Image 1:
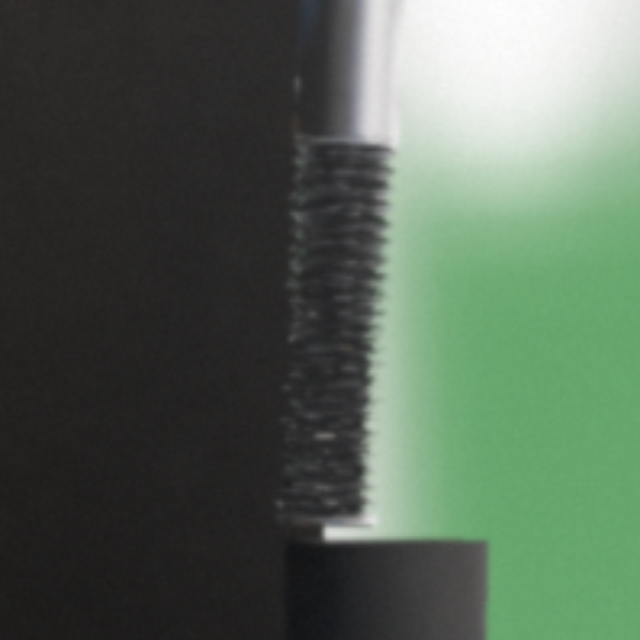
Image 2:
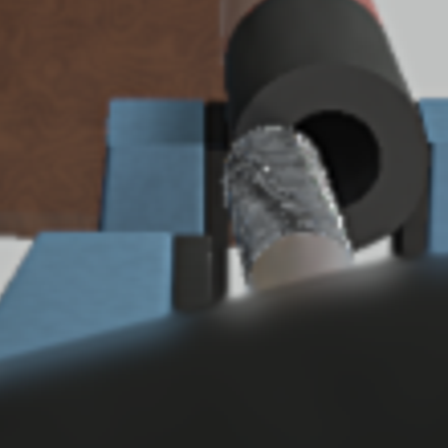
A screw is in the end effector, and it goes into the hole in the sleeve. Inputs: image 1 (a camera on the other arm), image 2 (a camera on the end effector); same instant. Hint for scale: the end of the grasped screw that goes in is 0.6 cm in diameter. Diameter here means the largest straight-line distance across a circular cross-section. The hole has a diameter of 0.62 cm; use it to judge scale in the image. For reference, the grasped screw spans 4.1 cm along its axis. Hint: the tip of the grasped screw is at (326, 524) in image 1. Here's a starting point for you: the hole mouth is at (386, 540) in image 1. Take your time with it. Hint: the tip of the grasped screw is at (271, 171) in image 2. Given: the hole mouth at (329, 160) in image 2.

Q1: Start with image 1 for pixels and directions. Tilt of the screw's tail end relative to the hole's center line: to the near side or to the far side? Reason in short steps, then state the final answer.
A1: Tip at (326, 524)
20 mm back along its center line: (344, 164)
If it were straight, that would be at (328, 165)
The difference has a component of 2.1 px to the near side
At about 2.89 px/mm, that's 2.1 / 2.89 = 0.7 mm
Its tail end leans asin(0.7 / 20) = 2° that way, so its tip points to the far side
So: near side

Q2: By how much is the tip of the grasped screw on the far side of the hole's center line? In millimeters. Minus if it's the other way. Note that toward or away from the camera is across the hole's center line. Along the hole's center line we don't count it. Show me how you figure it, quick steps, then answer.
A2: Image 1: tip at (326, 524), hole at (386, 540)
Image 2: tip at (271, 171), hole at (329, 160)
Let g be the gap along the axis, d the offset away from image 1's camera, and s the offset to the right in image 1
s ≈ -3.5 mm
In image 1 it looks 1.0 mm out along the axis: 1.0 g + 0.03 d = 1.0
In image 2 it looks -0.1 mm out along the axis: 0.25 g - 0.93 d + 0.26 s = -0.1
Solving: g = 1.0 mm, d = -0.6 mm
So: -0.6

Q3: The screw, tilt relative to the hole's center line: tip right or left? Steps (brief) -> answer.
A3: Tip at (326, 524)
20 mm back along its center line: (344, 164)
If it were straight, that would be at (328, 165)
The difference has a component of 16.6 px right
At about 17.8 px/mm, that's 16.6 / 17.8 = 0.9 mm
Its tail end leans asin(0.9 / 20) = 3° that way, so its tip points left
So: left

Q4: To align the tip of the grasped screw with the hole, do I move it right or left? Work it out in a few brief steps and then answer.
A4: Tip at (326, 524), hole at (386, 540)
Gap along the axis ≈ 1.0 mm
Pushed straight in, it lands at (326, 541)
Its miss has a component of 60.1 px left
Scale that way ≈ 17.18 px/mm
Offset = 60.1 / 17.18 = 3.5 mm
So: right
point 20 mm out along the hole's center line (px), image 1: (390, 184)
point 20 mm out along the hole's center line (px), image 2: (351, 252)
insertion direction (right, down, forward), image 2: [0.01, -0.28, 0.96]
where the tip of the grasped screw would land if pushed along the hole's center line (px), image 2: (270, 167)

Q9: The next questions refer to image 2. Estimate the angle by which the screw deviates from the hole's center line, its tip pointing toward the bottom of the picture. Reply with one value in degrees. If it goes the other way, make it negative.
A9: -2
